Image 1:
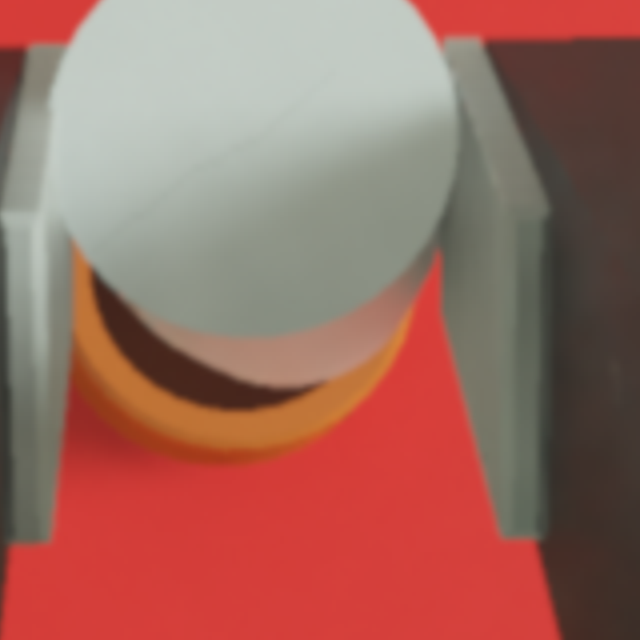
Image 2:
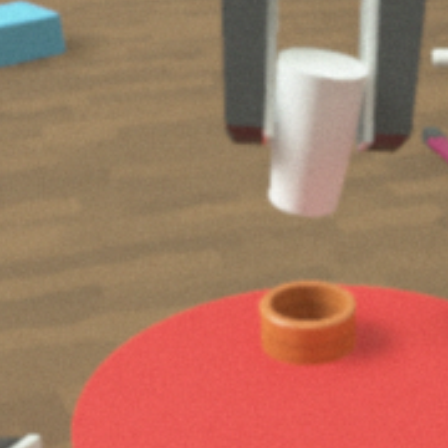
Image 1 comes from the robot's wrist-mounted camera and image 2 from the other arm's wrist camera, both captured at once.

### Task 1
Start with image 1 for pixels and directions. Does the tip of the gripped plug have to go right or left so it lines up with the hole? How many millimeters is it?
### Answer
left, 0.5 mm

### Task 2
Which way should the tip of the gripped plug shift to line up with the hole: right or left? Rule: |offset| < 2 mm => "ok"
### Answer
ok

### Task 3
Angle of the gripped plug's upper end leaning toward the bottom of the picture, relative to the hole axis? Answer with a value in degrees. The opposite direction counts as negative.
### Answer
0

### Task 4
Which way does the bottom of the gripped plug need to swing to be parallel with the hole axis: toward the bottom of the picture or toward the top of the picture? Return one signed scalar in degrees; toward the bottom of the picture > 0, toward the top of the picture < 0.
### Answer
0

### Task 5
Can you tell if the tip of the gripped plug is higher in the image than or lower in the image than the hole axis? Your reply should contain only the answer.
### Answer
lower

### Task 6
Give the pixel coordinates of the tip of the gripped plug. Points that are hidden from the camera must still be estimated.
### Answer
[286, 251]

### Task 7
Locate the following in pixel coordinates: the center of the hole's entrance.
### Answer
[235, 265]

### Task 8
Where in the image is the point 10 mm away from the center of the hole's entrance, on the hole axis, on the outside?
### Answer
[254, 230]

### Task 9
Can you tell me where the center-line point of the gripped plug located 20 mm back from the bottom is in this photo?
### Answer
[258, 159]

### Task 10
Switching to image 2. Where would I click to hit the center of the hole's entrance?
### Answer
[308, 302]

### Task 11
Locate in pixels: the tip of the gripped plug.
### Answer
[303, 201]

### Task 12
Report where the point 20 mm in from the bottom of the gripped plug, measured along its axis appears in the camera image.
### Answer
[319, 90]

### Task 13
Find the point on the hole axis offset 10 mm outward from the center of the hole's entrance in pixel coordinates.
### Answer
[307, 253]

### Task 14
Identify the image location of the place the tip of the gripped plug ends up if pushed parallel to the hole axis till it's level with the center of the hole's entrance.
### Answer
[305, 296]

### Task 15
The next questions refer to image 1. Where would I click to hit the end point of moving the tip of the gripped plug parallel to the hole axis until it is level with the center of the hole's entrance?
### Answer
[246, 315]
